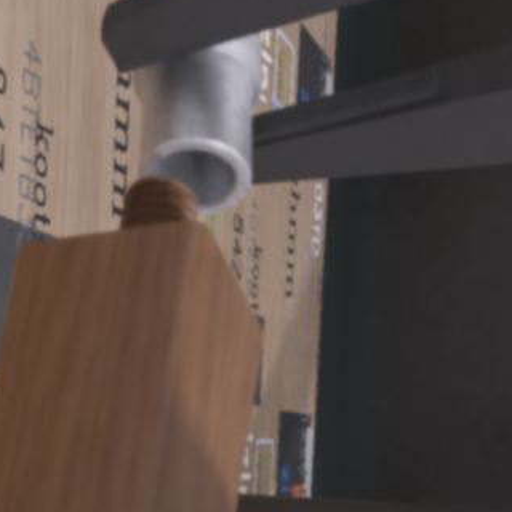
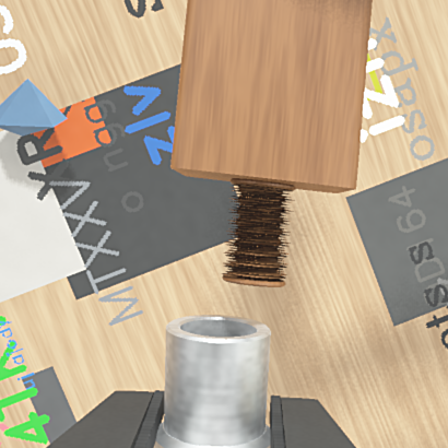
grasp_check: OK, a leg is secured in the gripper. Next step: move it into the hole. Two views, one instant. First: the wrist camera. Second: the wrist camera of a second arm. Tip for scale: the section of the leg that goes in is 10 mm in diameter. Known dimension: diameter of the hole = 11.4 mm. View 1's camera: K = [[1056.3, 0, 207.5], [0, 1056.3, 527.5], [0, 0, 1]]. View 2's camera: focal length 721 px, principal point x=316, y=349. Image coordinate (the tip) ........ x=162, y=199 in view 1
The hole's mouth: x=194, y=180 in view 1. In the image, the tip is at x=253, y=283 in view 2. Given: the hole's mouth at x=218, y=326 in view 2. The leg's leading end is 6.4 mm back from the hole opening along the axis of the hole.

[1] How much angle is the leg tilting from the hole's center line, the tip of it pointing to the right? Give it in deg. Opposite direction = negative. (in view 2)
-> -2
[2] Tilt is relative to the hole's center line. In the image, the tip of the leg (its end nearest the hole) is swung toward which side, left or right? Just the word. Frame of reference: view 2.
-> left
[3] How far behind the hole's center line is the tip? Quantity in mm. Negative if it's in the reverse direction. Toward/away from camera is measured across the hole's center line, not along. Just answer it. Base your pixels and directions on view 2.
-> 2.4
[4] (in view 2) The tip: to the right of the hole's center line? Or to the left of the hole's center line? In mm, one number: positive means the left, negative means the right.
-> -4.9
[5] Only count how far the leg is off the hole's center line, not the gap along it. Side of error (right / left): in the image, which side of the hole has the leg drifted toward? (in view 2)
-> Right
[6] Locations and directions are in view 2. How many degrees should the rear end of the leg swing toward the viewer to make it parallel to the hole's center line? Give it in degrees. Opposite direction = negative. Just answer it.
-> 5
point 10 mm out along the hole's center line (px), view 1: x=192, y=240
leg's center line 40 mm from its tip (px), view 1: x=114, y=472
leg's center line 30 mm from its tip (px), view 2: x=273, y=74
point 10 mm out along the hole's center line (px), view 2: x=221, y=259
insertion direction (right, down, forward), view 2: [-0.07, 0.96, 0.27]
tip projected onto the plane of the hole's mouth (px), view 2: x=251, y=324
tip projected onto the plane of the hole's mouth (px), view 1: x=164, y=161
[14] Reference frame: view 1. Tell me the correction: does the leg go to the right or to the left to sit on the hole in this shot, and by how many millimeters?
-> To the right, 4.2 millimeters
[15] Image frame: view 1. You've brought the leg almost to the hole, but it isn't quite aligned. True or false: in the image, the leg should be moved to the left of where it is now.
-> False
